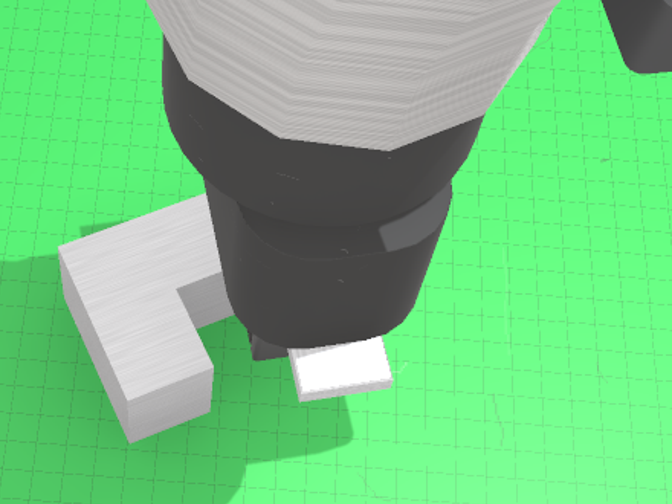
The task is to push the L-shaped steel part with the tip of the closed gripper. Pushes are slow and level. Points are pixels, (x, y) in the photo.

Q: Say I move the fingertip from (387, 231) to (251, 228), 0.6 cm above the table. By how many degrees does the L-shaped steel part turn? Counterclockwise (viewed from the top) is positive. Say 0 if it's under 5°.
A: 14
